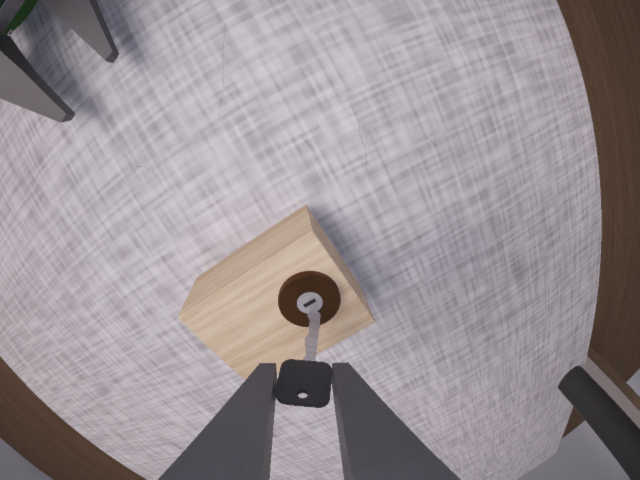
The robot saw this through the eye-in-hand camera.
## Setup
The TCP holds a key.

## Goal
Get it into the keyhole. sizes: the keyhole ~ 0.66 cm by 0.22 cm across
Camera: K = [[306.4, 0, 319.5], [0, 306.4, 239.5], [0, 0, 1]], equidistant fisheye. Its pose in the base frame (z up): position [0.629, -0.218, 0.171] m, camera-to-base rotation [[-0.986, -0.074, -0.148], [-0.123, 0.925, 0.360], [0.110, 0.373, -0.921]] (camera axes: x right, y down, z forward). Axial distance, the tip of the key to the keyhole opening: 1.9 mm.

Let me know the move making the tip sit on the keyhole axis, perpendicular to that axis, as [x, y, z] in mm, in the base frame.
[2.5, -3.4, 0.0]
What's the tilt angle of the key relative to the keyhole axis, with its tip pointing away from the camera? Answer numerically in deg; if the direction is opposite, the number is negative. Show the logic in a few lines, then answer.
If it were straight, the key would be seen about 36° from end-on
It's seen about 42° from end-on
Its rear end leans 42 - 36 = 6° farther from the camera, so its tip points closer to the camera
Final answer: -6
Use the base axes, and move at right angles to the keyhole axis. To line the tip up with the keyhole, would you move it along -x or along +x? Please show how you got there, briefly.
Move right ≈ -1.6 mm, along [-0.97, -0.24, 0.00]
Move farther from the camera ≈ -3.9 mm, along [-0.24, 0.97, 0.00]
x: -1.6 × -0.97 + -3.9 × -0.24 = 2.5 mm
Final answer: +x
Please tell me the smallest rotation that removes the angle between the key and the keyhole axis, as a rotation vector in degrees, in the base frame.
[8, -10, 0]
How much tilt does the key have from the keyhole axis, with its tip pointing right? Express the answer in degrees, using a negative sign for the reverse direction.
11
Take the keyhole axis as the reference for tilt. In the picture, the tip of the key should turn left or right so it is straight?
left
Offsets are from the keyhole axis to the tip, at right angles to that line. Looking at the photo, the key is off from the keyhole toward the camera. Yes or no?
No
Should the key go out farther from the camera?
No
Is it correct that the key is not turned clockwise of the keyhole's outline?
No
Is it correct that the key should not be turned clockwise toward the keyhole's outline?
Yes
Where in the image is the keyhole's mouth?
(309, 303)
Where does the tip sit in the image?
(314, 311)
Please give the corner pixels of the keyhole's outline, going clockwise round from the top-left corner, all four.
(302, 304), (314, 298), (316, 301), (305, 307)
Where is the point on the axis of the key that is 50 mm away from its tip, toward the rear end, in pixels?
(302, 400)
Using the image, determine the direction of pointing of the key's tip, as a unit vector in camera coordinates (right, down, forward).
[0.08, -0.47, 0.88]
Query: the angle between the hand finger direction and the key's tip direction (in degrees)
17°
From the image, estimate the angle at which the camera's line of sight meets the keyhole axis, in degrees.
34°
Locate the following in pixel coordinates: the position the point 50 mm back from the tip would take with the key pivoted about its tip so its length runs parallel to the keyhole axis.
(328, 391)
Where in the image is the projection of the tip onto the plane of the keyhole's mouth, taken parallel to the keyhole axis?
(314, 309)
